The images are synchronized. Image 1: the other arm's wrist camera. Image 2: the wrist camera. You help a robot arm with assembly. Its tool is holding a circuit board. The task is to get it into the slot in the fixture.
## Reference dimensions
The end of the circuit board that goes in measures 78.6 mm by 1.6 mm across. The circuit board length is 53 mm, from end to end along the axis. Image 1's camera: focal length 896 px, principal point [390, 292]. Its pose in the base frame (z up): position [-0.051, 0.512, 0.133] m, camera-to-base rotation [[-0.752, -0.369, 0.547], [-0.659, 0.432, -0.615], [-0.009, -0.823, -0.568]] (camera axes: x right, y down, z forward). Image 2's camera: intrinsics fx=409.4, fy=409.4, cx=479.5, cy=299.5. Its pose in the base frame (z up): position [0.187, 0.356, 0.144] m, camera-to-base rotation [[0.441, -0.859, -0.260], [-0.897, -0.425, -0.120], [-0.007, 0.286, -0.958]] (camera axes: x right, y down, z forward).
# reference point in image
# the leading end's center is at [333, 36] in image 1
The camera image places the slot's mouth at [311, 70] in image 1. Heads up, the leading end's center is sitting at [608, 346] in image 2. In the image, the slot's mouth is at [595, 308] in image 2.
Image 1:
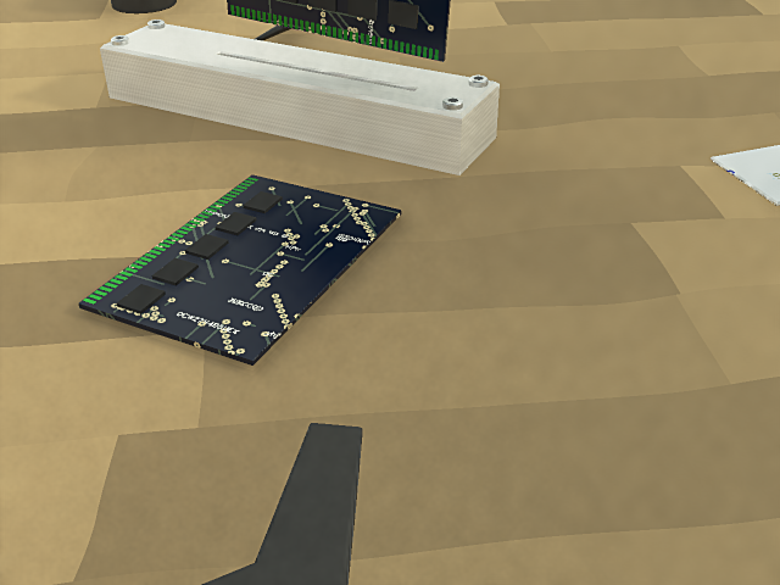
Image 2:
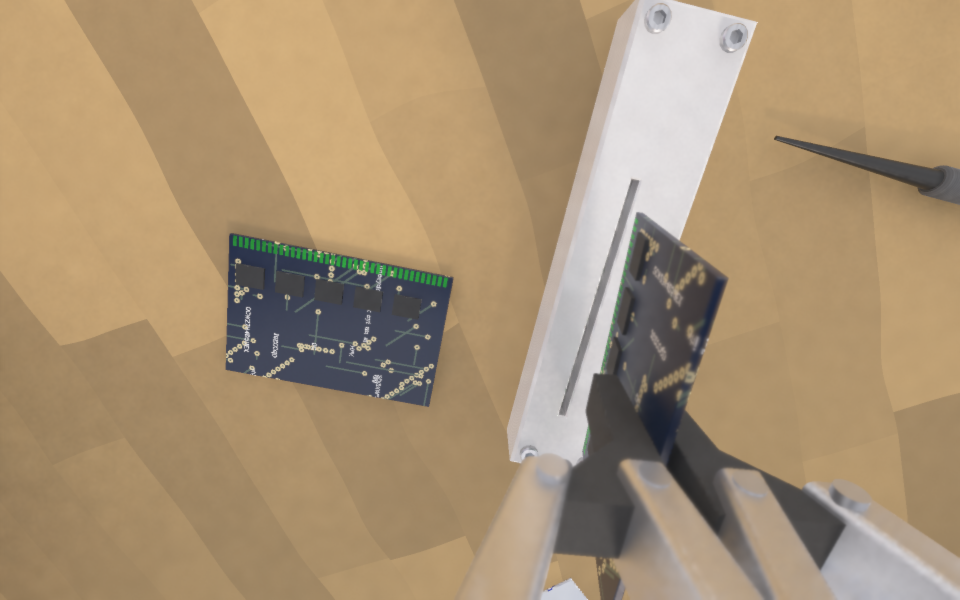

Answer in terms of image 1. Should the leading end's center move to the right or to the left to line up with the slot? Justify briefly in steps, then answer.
Leading end at [333, 36], slot at [311, 70]
Gap along the axis ≈ 11.8 mm
Pushed straight in, it lands at [335, 70]
Its miss has a component of 23.3 px to the right
Scale that way ≈ 2.9 px/mm
Offset = 23.3 / 2.9 = 8.0 mm
So: Left
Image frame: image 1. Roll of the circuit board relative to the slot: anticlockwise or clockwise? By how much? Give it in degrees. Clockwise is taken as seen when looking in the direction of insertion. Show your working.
Across its leading end, its midline runs from [233, 14] to [439, 60]
Matched to the slot, that would run from [240, 9] to [434, 66]
So it's rolled about 7° anticlockwise
So: Anticlockwise, 7°
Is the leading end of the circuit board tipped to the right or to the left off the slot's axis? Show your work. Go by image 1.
Leading end at [333, 36]
10 mm back along its center line: [333, 8]
If it were straight, that would be at [332, 7]
The difference has a component of 1.2 px to the right
At about 3.03 px/mm, that's 1.2 / 3.03 = 0.4 mm
Its tail end leans asin(0.4 / 10) = 2° that way, so its leading end points to the left
So: Left
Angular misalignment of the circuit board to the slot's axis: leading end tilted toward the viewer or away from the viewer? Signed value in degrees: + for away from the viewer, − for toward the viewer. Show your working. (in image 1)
If it were straight, the circuit board would be seen about 71° from end-on
It's seen about 62° from end-on
Its tail end leans 71 - 62 = 9° toward the viewer, so its leading end points away from the viewer
So: 9
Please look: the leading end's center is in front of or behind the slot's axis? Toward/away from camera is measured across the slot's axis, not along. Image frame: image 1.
In front
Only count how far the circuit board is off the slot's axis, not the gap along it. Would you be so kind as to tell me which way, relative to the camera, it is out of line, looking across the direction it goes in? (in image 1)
Toward the camera
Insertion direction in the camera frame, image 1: [0.01, 0.82, 0.57]
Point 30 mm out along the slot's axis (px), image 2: [628, 345]
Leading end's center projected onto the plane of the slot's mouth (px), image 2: [597, 332]
